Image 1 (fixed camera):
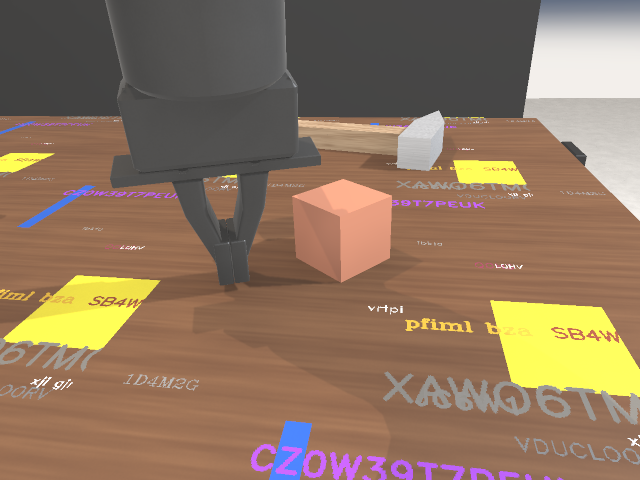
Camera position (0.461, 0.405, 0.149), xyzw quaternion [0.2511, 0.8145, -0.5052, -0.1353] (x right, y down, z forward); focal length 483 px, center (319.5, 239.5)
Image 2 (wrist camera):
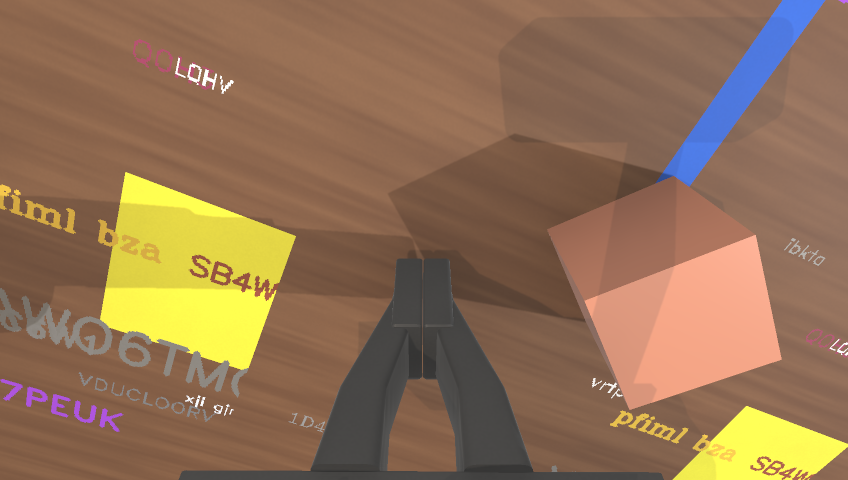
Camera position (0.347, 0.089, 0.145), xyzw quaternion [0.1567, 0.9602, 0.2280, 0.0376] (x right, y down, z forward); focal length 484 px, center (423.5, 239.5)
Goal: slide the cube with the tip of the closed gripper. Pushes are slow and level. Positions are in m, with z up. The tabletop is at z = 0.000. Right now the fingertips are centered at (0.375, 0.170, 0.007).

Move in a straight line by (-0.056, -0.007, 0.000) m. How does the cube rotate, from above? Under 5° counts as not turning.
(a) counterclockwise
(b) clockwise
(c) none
b

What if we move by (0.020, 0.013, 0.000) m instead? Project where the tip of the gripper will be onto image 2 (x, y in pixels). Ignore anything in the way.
(379, 331)

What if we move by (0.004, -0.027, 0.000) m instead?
(383, 218)

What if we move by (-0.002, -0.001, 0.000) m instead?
(429, 280)
